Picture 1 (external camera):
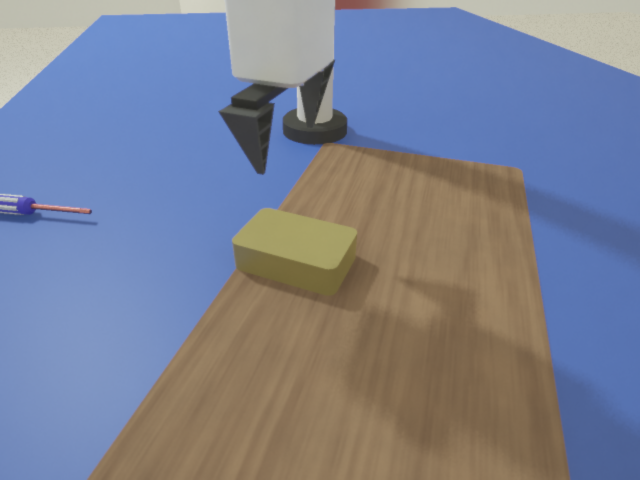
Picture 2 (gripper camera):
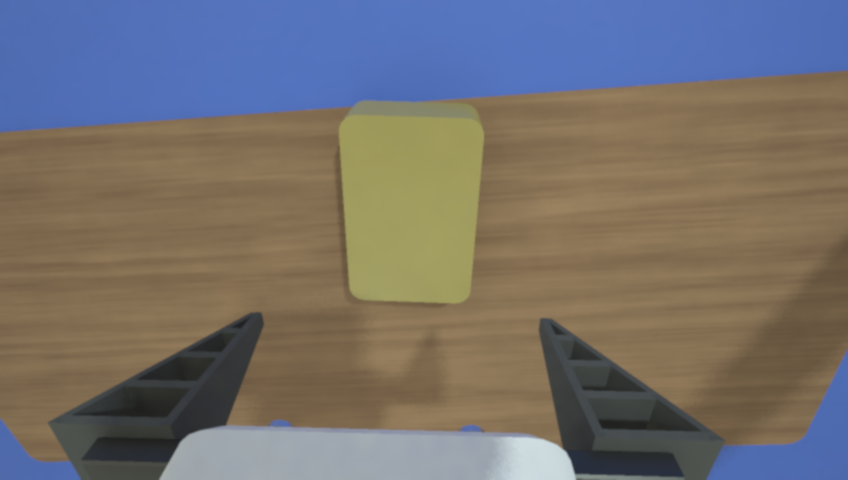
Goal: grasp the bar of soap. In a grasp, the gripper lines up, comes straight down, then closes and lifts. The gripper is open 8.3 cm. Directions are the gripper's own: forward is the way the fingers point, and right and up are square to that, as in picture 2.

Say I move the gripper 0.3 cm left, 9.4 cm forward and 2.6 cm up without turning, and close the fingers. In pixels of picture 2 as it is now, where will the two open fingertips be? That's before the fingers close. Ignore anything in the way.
[317, 142] and [500, 144]

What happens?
It's held firmly, and lifts cleanly.

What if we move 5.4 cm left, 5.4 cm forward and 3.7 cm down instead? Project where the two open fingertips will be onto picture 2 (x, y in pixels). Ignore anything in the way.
[199, 303] and [384, 307]

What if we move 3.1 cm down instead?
[278, 391] and [527, 397]

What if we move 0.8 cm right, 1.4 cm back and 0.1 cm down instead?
[273, 354] and [577, 361]

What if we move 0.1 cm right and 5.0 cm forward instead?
[307, 238] and [516, 241]
